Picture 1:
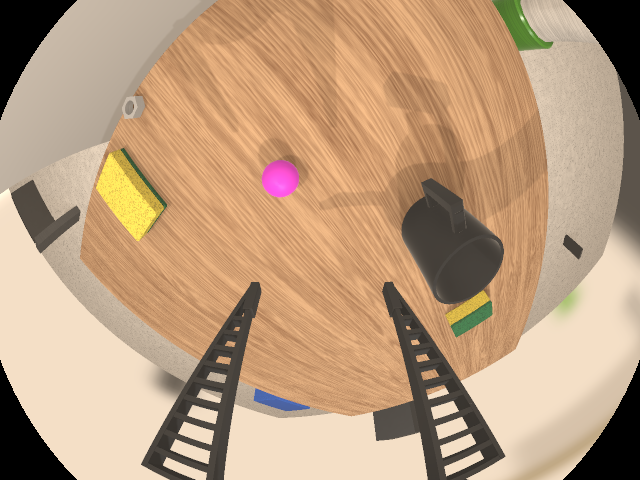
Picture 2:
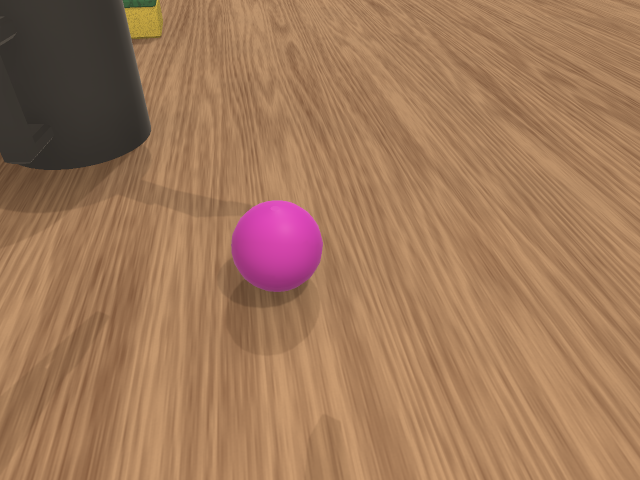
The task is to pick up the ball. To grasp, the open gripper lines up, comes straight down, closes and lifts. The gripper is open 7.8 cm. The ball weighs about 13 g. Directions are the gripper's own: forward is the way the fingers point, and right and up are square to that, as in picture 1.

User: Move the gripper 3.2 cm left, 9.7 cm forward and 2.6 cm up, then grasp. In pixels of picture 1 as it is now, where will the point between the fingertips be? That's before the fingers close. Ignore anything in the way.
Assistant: (287, 193)

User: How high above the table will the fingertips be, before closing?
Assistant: 1.3 cm

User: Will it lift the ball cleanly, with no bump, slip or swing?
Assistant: No

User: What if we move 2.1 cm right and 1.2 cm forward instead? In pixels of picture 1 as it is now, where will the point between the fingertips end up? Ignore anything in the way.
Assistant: (353, 275)

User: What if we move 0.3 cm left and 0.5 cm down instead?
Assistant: (318, 294)
